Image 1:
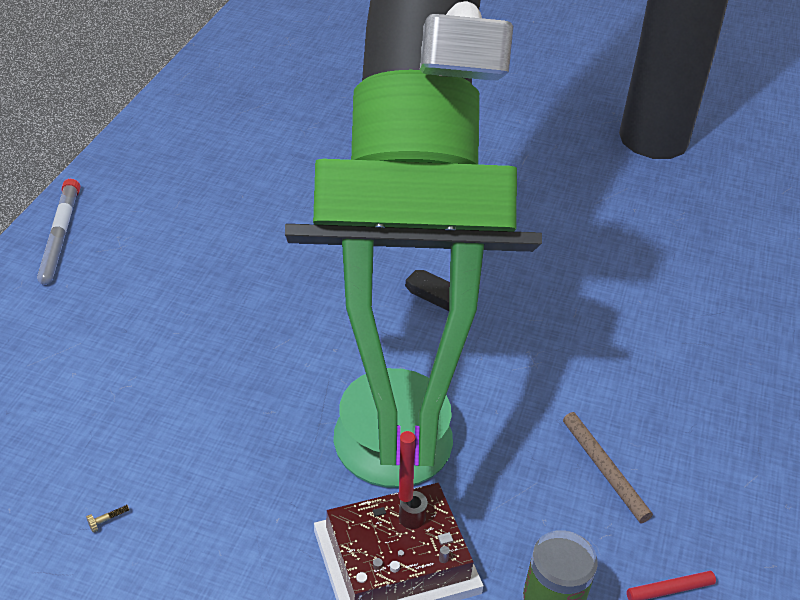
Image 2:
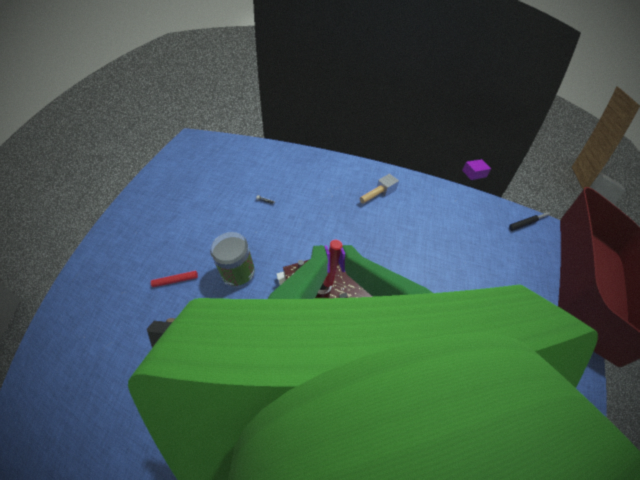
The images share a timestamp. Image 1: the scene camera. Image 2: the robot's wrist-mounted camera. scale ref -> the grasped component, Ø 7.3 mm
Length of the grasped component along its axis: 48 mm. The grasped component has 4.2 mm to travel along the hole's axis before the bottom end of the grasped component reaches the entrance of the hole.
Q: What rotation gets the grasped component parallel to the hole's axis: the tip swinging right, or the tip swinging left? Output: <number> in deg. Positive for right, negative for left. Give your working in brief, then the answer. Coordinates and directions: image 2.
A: Tip at (328, 282)
30 mm back along its center line: (332, 260)
If it were straight, that would be at (330, 260)
The difference has a component of 1.9 px right
At about 1.57 px/mm, that's 1.9 / 1.57 = 1.2 mm
Its back end leans asin(1.2 / 30) = 2° that way, so its tip points left
Answer: +2
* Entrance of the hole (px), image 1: (413, 502)
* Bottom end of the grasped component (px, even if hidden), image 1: (405, 496)
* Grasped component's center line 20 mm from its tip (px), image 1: (406, 472)
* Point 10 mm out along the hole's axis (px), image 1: (415, 490)
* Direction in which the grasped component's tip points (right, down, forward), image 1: [-0.01, 0.73, 0.69]
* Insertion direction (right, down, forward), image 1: [-0.05, 0.72, 0.69]
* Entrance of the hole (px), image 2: (321, 285)
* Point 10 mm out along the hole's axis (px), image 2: (322, 278)
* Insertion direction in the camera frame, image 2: [-0.03, 0.60, 0.80]
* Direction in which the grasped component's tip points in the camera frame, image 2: [-0.08, 0.59, 0.80]
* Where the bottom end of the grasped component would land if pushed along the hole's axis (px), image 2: (327, 285)
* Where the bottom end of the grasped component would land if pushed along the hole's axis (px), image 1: (405, 501)
